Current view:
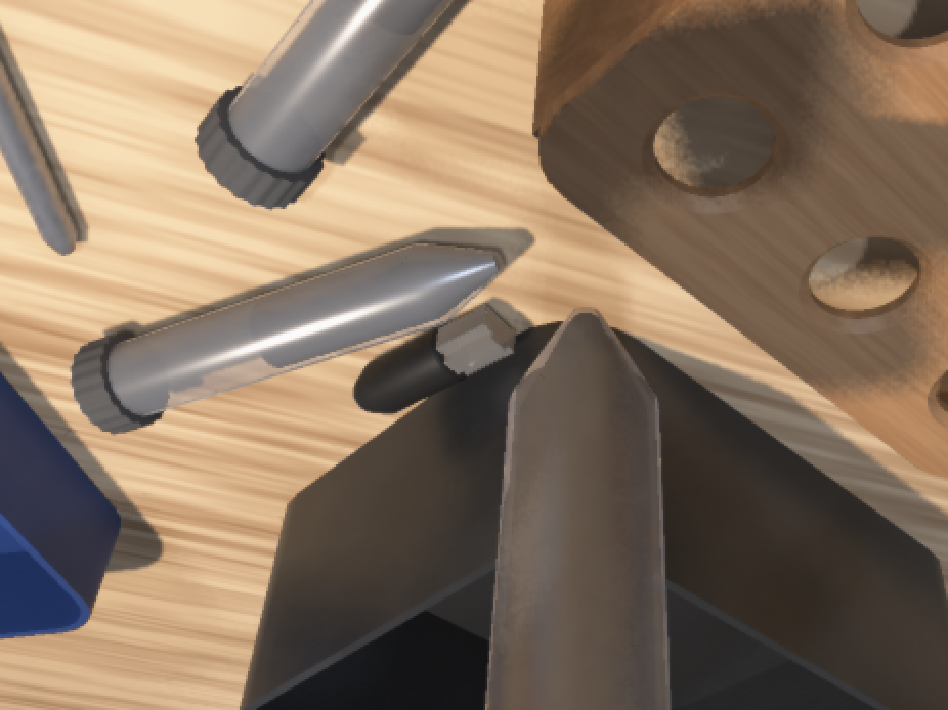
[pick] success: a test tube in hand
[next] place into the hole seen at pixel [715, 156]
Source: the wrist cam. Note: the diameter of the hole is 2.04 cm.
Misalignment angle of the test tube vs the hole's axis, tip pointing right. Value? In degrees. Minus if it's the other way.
-1
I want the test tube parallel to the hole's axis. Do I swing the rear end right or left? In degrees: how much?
left, 1°
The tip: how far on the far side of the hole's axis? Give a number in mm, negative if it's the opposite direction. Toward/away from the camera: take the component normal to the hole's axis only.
-6.7
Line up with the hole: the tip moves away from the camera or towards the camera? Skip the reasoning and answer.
away
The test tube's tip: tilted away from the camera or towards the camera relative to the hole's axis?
away
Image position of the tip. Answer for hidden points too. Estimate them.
(585, 319)
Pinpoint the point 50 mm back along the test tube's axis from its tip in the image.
(579, 636)
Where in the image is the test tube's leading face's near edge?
(584, 306)
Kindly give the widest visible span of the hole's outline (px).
124 px
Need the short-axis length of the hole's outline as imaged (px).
99 px
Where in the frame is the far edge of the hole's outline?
(714, 204)
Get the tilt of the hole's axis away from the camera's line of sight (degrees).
37°
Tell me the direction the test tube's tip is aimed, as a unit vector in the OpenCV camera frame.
[0.00, -0.72, 0.69]
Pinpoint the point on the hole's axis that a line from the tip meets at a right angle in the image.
(731, 349)
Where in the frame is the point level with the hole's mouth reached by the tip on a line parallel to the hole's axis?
(591, 126)
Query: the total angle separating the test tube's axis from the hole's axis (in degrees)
2°
